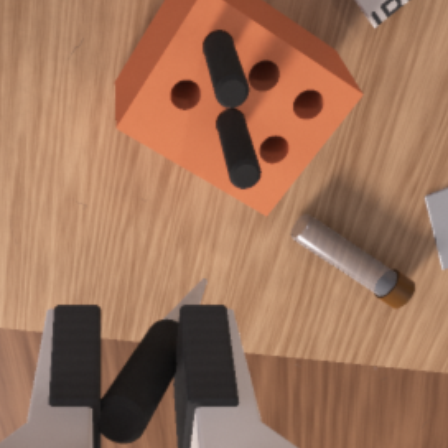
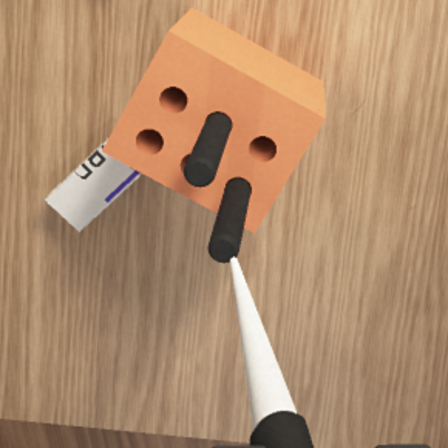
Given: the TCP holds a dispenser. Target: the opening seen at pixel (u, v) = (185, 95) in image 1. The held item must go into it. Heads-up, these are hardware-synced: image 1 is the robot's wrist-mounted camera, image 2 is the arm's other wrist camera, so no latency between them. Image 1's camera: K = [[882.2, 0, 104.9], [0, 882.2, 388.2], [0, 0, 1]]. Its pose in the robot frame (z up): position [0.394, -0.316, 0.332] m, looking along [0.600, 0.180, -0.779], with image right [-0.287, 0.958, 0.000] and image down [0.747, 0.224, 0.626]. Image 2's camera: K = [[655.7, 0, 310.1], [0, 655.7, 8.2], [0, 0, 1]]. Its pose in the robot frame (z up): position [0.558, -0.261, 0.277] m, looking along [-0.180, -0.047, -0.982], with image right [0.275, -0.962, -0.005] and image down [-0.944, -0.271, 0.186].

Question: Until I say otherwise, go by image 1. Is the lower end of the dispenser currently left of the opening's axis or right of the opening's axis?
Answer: Left
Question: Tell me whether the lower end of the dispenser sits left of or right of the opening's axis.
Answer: Left
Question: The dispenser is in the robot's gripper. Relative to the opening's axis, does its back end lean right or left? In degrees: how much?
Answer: Left, 13.7°
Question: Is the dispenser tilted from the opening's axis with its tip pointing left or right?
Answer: Right
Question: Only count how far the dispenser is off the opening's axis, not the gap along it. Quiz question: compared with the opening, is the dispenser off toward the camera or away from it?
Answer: Away from it
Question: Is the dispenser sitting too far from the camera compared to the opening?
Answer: Yes
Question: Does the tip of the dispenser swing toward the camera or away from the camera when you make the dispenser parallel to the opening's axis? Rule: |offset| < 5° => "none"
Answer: Toward
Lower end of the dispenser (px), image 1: (204, 281)
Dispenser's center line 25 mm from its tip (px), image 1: (179, 321)
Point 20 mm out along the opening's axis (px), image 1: (190, 122)
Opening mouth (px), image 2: (262, 149)
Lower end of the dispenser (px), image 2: (233, 260)
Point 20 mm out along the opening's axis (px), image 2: (257, 177)
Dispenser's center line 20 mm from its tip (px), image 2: (256, 348)
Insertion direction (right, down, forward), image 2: [0.00, -0.19, 0.98]
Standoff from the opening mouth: 80.5 mm
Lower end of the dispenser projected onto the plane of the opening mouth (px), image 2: (264, 113)
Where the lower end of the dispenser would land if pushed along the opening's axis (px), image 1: (180, 134)
